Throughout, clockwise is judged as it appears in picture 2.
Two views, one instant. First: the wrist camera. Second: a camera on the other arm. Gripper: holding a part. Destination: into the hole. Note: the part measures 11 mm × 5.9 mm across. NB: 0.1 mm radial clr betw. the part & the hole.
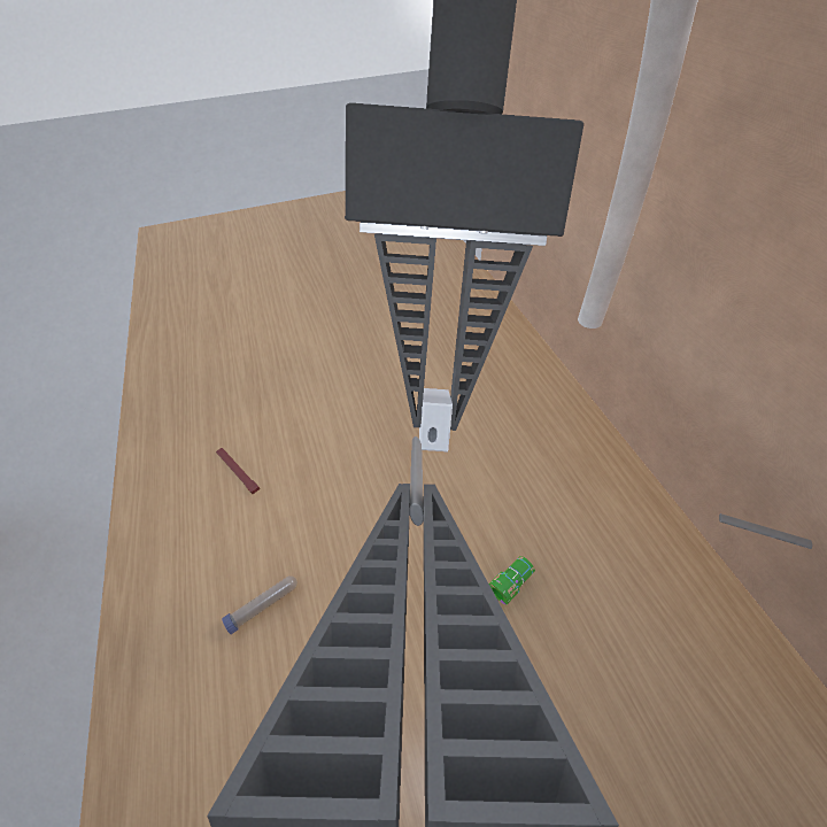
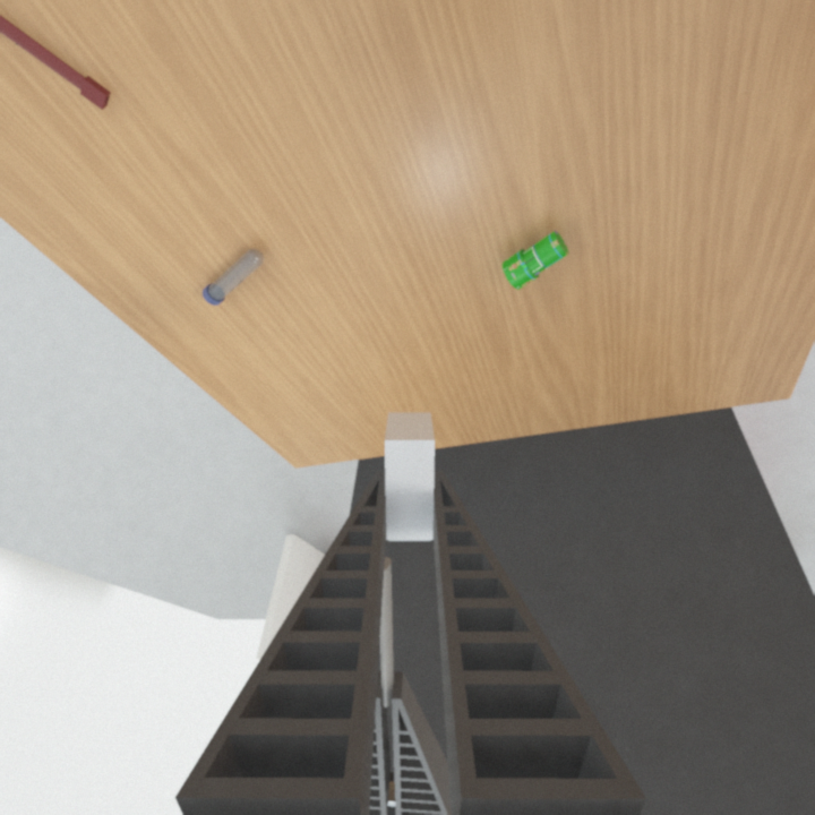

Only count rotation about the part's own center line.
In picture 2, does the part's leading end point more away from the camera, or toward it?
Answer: Toward
